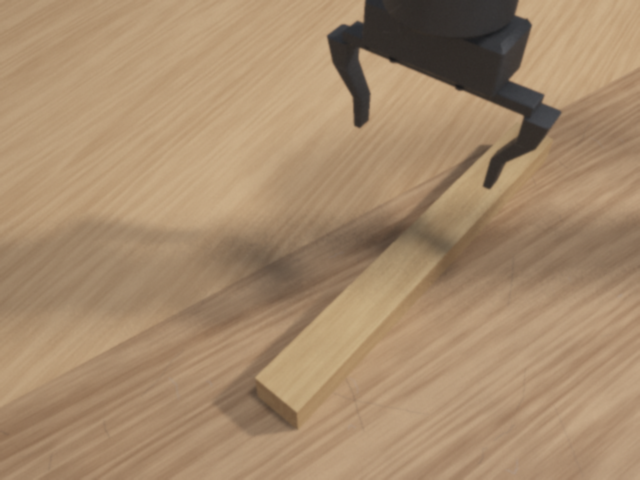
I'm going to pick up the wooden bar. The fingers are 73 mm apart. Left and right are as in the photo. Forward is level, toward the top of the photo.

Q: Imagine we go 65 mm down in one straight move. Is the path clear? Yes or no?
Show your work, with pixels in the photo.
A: Path of the gripper's tip: (422, 151) to (409, 232)
Height above the table: 85 mm to 20 mm
Nothing is in the way.
Answer: Yes
